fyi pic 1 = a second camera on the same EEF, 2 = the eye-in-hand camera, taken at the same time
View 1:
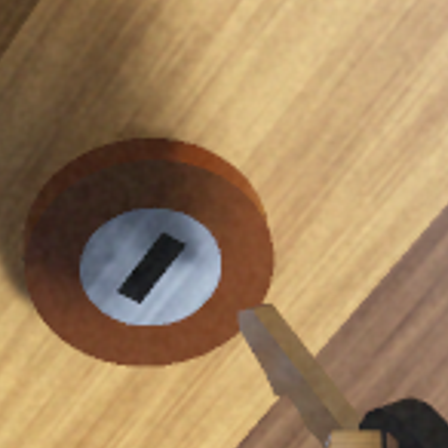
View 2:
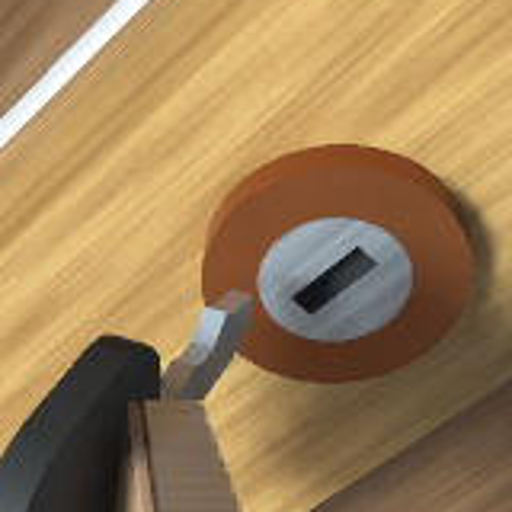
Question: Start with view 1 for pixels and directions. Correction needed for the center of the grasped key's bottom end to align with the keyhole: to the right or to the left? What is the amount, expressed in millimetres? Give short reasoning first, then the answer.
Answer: Leading end at x=248, y=317, keyhole at x=151, y=268
Gap along the axis ≈ 6.9 mm
Pushed straight in, it lands at x=238, y=273
Its miss has a component of 84.7 px to the right
Scale that way ≈ 10.76 px/mm
Offset = 84.7 / 10.76 = 7.9 mm
So: 7.9 mm left

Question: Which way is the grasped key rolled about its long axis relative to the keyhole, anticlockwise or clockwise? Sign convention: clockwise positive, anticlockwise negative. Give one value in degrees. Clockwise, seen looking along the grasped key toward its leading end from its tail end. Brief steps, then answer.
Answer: Across its leading end, its midline runs from x=238, y=320 to x=257, y=314
Matched to the keyhole, that would run from x=240, y=314 to x=255, y=319
So it's rolled about 38° anticlockwise
So: -38

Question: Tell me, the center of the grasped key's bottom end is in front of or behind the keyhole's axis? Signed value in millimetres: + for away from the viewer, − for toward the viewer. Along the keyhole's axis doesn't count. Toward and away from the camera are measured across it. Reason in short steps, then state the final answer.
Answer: View 1: leading end at x=248, y=317, keyhole at x=151, y=268
View 2: leading end at x=240, y=303, keyhole at x=333, y=281
Let g be the gap along the axis, d the offset away from view 1's camera, and s the offset to the right in view 1
s ≈ 7.9 mm
In view 1 it looks 5.6 mm out along the axis: 0.57 g + 0.82 d - 0.03 s = 5.6
In view 2 it looks 1.5 mm out along the axis: 0.57 g - 0.82 d - 0.06 s = 1.5
Solving: g = 6.9 mm, d = 2.4 mm
So: 2.4

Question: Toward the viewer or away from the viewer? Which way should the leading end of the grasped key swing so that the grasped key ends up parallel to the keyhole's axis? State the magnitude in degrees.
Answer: 6° away

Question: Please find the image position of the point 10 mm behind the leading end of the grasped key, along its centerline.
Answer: x=298, y=383

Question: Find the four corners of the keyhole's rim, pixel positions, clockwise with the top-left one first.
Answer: x=162, y=231, x=186, y=244, x=140, y=304, x=115, y=291

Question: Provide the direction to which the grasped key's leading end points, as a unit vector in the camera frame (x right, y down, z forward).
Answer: [-0.48, -0.66, 0.57]

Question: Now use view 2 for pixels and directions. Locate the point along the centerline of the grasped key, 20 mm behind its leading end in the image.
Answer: x=150, y=424

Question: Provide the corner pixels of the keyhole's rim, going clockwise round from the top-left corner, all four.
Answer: x=289, y=297, x=357, y=245, x=379, y=263, x=311, y=315

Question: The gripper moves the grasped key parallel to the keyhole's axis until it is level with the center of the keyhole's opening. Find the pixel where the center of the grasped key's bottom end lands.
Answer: x=243, y=257
